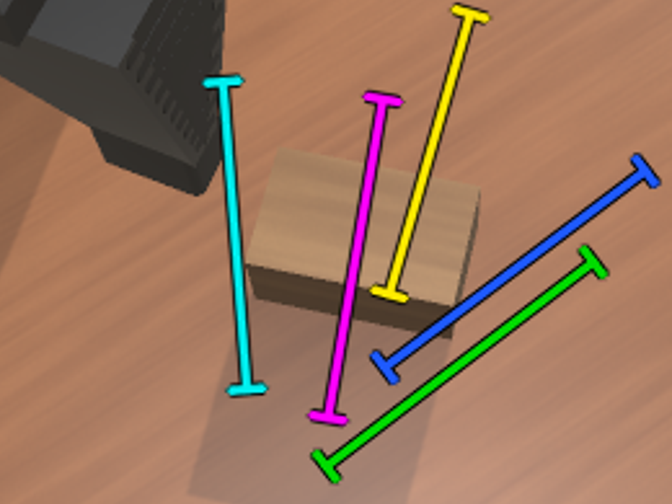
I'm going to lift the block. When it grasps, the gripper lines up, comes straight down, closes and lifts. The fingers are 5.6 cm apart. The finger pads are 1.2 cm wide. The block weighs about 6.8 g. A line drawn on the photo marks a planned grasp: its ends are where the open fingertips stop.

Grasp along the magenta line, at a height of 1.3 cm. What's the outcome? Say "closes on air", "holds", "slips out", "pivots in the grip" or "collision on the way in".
holds
